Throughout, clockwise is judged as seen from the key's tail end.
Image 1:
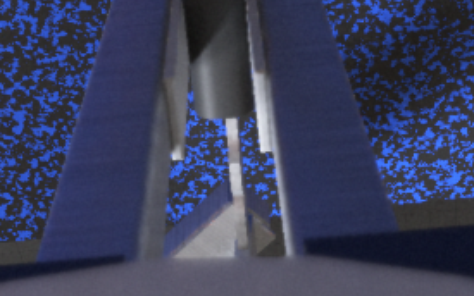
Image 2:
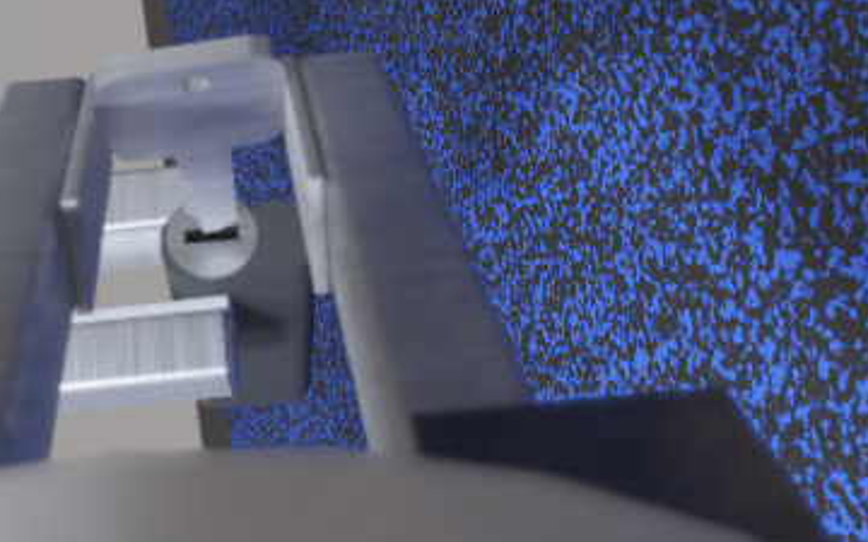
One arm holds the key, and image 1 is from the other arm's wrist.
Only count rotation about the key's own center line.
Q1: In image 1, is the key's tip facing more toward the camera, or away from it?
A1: Toward
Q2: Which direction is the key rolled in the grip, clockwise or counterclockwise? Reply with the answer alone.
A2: Counterclockwise
